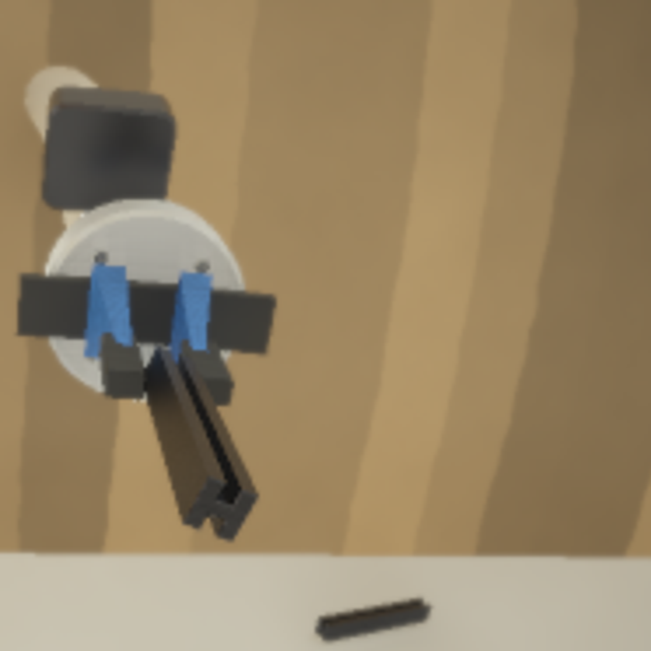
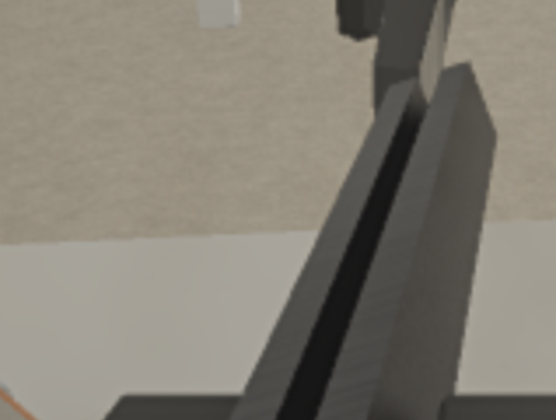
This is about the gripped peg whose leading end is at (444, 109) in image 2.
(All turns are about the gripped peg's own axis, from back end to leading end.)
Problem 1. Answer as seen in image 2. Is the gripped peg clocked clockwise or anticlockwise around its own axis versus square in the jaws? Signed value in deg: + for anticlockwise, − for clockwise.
+18.6
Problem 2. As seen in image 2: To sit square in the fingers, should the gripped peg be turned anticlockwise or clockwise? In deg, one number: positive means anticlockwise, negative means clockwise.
-18.6
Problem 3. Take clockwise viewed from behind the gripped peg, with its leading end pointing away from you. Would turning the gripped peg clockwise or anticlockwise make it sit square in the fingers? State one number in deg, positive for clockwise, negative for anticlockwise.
+18.6
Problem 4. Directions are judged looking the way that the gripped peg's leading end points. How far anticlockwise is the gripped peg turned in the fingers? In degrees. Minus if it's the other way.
+18.6
